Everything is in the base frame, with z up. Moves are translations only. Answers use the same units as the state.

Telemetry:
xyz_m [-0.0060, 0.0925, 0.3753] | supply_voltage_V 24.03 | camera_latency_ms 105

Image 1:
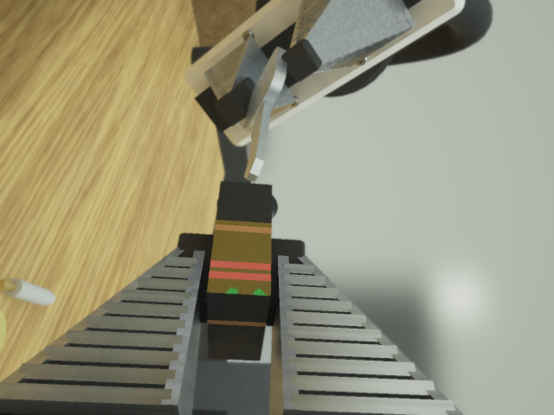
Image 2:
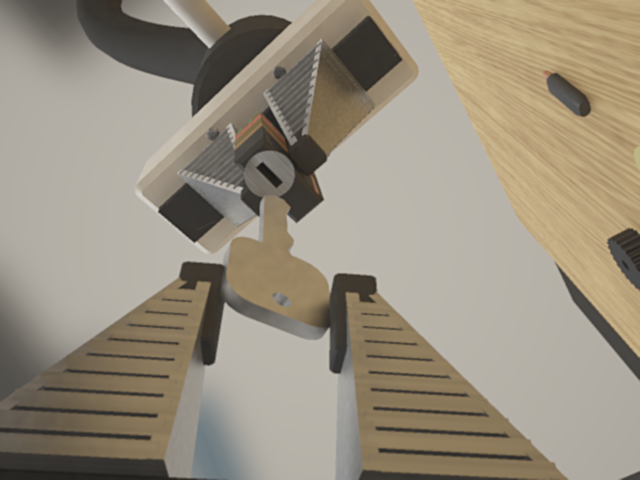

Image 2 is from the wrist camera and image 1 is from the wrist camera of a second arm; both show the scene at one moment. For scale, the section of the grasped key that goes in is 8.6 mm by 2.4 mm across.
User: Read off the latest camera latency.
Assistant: 105 ms
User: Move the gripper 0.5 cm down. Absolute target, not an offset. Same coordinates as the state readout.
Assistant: [-0.0060, 0.0925, 0.3703]
